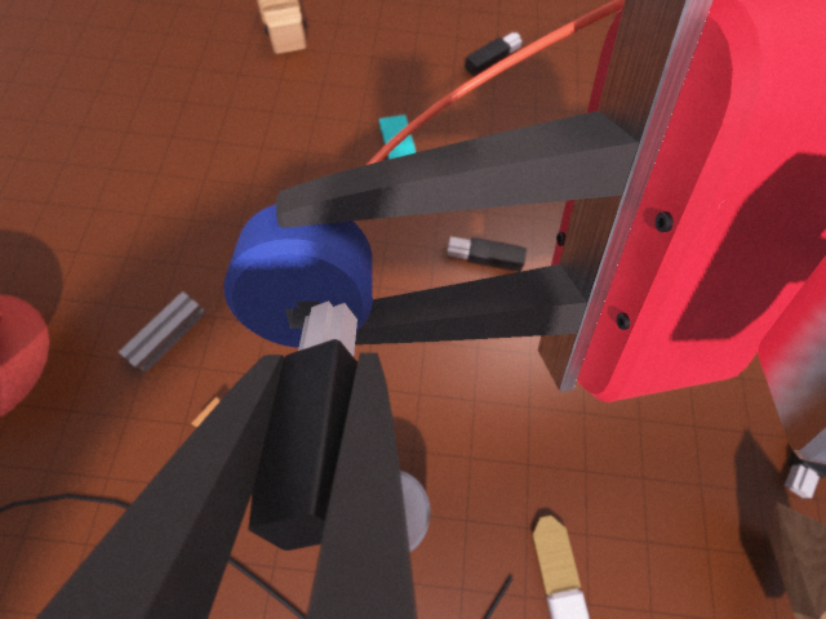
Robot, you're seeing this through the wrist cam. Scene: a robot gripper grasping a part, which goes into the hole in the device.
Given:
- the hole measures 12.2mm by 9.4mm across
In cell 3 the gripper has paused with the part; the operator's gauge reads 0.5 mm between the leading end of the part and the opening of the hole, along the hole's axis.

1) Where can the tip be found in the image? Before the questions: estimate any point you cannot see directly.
(331, 317)
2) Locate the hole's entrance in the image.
(311, 317)
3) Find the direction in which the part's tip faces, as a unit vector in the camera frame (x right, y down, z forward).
[-0.02, -0.69, 0.72]
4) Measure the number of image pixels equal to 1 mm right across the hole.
3.9
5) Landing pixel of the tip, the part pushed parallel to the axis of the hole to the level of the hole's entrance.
(331, 316)
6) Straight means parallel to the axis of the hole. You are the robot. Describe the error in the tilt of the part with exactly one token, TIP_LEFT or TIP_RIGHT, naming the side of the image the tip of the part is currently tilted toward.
TIP_RIGHT
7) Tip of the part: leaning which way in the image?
Right
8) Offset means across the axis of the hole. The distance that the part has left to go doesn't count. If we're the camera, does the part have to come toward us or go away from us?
away from us
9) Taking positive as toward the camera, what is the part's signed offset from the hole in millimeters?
+1.2 mm
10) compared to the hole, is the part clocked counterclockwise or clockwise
counterclockwise
